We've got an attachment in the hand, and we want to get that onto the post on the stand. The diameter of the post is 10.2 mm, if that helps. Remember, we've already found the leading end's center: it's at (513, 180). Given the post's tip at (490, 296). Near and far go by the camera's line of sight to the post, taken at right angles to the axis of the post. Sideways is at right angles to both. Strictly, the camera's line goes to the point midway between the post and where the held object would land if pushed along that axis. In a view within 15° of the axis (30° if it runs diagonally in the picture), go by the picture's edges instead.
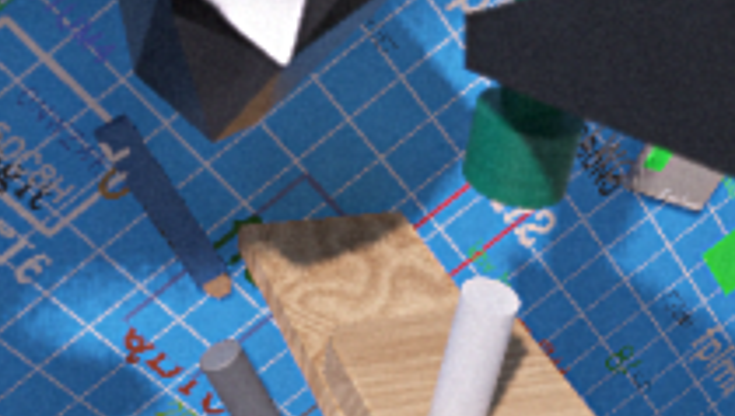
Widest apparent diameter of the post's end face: 60 px
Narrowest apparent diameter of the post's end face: 34 px
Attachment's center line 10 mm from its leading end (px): (526, 127)
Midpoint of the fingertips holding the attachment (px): (519, 40)
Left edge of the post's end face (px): (462, 286)
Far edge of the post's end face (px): (494, 280)
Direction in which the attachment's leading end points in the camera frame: [-0.09, 0.90, 0.43]
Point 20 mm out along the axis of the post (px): (516, 203)
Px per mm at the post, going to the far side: 3.3
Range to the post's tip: 20.6 cm
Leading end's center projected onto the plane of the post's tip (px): (475, 318)
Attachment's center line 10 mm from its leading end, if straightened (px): (527, 126)
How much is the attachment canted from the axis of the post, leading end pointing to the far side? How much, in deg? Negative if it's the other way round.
1
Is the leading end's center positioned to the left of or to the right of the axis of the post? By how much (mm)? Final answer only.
1 mm left
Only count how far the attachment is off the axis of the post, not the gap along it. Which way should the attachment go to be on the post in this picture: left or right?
right
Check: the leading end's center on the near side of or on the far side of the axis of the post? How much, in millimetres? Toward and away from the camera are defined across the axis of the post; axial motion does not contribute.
8 mm to the near side
